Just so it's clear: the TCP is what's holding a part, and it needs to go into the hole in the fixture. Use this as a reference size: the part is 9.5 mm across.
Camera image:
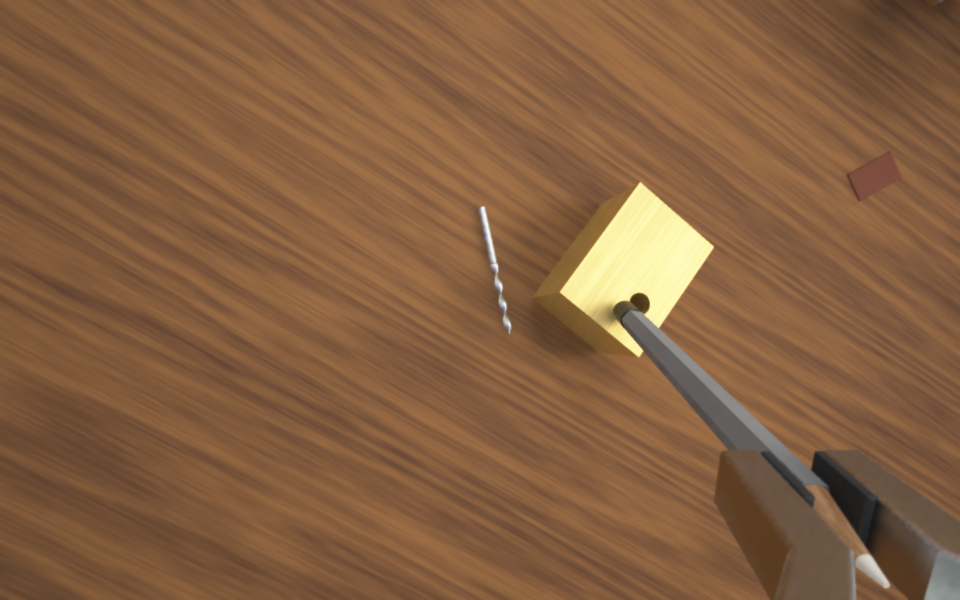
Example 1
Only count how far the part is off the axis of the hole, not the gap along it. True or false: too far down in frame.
True
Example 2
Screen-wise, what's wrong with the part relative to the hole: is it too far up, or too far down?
It's too far down on the screen.
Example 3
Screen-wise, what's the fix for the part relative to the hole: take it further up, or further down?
Take it further up on the screen.
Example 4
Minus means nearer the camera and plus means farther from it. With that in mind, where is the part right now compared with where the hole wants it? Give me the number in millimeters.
-9.2 mm
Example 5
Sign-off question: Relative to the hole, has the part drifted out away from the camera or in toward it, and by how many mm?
In toward the camera, 9.2 mm
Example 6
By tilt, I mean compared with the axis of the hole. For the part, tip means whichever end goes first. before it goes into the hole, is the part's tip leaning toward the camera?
no
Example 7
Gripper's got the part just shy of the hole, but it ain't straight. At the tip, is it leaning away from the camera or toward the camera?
Away
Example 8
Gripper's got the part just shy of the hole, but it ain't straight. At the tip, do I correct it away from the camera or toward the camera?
Toward
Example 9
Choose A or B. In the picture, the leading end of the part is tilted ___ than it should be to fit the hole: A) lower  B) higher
B
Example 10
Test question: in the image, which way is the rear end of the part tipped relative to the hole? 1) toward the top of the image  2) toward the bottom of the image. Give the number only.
2
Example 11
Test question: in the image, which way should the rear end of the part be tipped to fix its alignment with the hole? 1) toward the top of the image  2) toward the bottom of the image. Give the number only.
1
